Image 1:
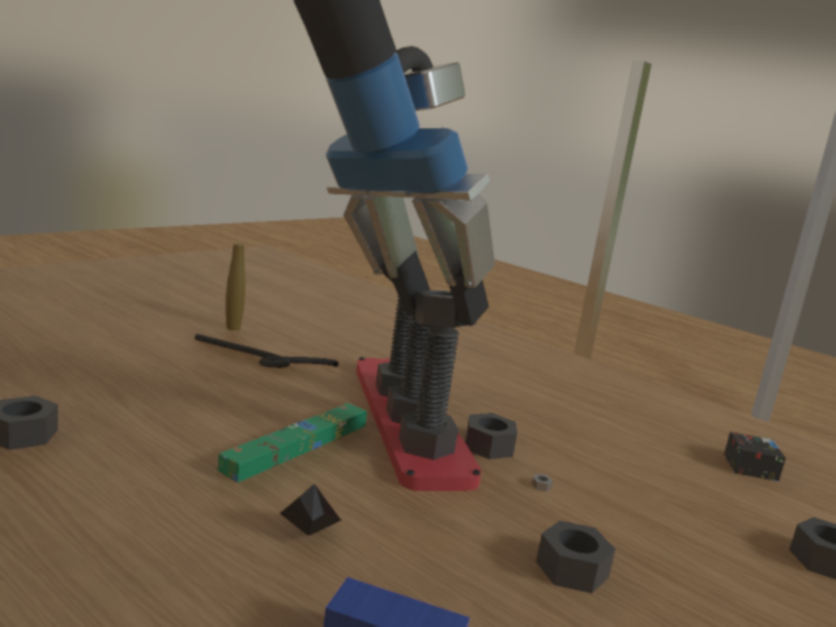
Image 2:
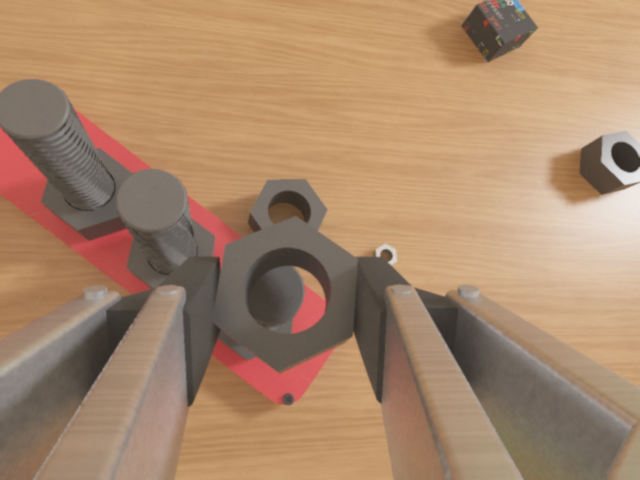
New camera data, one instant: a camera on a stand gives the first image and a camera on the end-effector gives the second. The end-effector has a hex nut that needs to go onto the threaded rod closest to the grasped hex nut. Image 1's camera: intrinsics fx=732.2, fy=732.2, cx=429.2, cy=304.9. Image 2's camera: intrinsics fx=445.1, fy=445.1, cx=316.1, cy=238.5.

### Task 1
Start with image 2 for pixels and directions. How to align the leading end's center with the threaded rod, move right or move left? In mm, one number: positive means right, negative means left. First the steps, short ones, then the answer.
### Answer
Leading end at (287, 302), threaded rod at (271, 290)
Gap along the axis ≈ 7.9 mm
Pushed straight on, it lands at (284, 305)
Its miss has a component of 12.8 px right
Scale that way ≈ 2.92 px/mm
Offset = 12.8 / 2.92 = 4.4 mm
So: -4.4
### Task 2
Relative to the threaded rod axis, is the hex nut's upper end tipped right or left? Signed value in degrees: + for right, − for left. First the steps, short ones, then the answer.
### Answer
Leading end at (287, 302)
20 mm back along its center line: (287, 289)
If it were straight, that would be at (298, 293)
The difference has a component of 10.7 px left
At about 3.52 px/mm, that's 10.7 / 3.52 = 3.0 mm
Its upper end leans asin(3.0 / 20) = 9° that way, so its leading end points right
So: -9
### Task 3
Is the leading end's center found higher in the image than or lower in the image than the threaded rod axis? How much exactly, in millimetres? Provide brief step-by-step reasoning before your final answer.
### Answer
Leading end at (287, 302), threaded rod at (271, 290)
Gap along the axis ≈ 7.9 mm
Pushed straight on, it lands at (284, 305)
Its miss has a component of 15.1 px toward the bottom of the picture
Scale that way ≈ 2.93 px/mm
Offset = 15.1 / 2.93 = 5.2 mm
So: Lower, 5.2 mm
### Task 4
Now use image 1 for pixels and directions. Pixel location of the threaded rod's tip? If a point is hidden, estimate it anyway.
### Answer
(443, 329)
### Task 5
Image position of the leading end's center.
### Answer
(445, 322)
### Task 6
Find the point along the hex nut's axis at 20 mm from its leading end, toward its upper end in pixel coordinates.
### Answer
(446, 294)
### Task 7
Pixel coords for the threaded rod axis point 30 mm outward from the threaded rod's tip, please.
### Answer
(449, 290)
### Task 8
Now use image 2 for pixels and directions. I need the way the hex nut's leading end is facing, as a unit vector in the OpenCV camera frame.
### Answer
[-0.06, 0.32, 0.95]
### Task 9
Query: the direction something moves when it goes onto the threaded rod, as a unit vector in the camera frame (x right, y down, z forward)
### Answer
[-0.21, 0.27, 0.94]
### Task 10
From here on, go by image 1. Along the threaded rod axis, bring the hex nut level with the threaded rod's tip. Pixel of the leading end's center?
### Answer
(443, 332)
